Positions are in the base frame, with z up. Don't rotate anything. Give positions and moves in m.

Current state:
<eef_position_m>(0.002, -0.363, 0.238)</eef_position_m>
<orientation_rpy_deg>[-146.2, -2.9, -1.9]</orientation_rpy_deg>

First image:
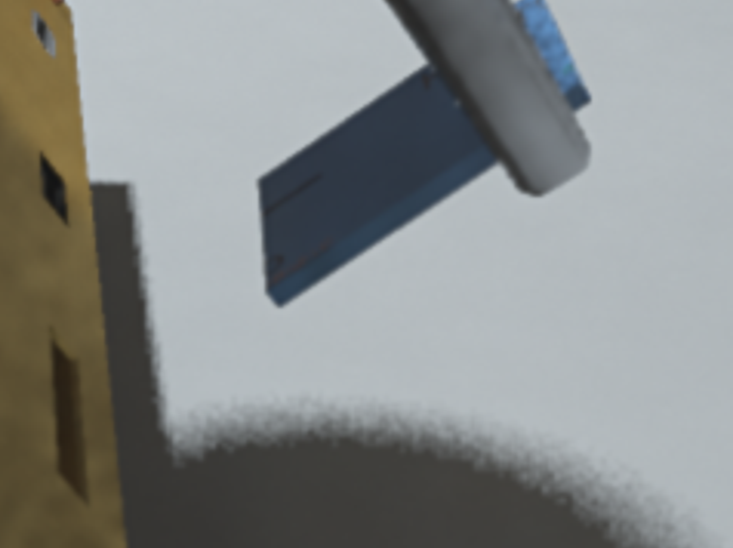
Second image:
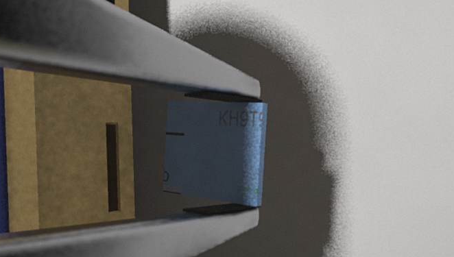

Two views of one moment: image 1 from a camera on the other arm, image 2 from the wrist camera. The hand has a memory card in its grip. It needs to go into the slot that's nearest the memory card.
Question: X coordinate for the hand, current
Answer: 0.002 m

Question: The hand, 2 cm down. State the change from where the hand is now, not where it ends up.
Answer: (0.000, 0.000, -0.020)
